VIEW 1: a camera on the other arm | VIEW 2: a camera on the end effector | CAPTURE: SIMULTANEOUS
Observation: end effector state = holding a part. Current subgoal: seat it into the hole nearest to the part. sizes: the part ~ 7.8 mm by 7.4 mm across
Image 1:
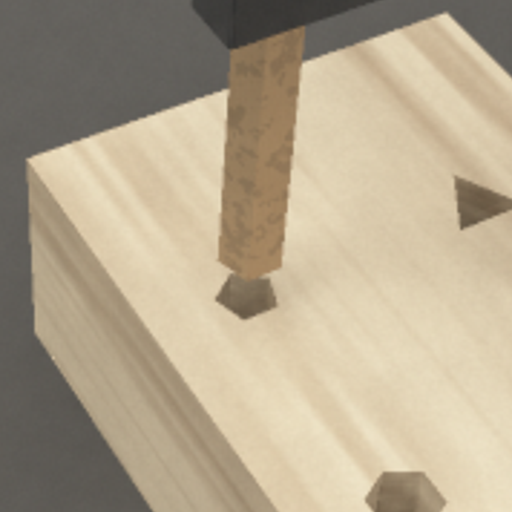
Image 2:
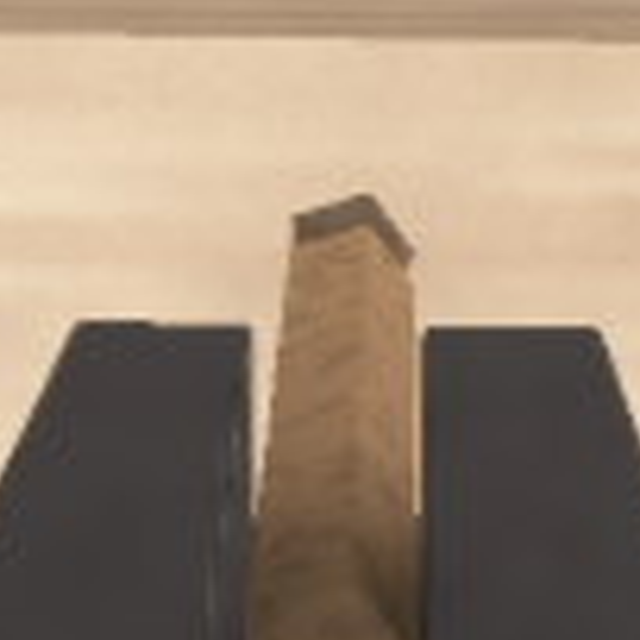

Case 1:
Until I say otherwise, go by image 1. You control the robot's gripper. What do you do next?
It's lined up and straight, so push it straight in.
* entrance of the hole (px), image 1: (247, 295)
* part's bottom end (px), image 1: (250, 257)
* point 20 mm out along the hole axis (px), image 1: (256, 180)
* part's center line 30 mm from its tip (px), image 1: (265, 70)
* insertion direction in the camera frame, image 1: [-0.05, 0.68, 0.73]
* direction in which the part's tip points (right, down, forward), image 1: [-0.05, 0.68, 0.73]
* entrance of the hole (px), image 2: (348, 254)
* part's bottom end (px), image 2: (345, 287)
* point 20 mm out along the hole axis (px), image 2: (342, 353)
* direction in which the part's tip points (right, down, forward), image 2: [-0.02, -0.25, 0.97]
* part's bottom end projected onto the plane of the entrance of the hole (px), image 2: (347, 254)
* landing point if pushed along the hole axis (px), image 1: (247, 295)
